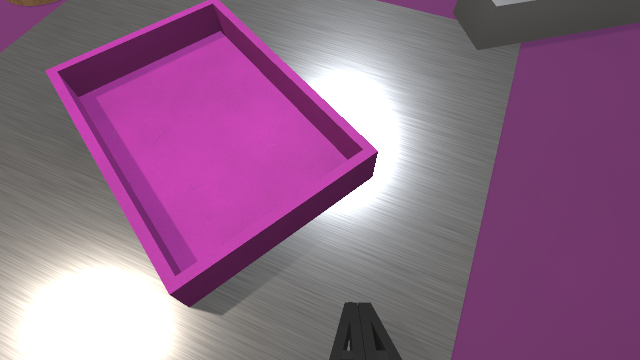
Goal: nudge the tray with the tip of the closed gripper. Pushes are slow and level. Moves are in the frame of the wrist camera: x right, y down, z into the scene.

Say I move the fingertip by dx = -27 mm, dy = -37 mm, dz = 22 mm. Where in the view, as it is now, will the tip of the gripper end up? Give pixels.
[277, 187]

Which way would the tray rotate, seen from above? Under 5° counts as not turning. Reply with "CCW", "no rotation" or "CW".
no rotation
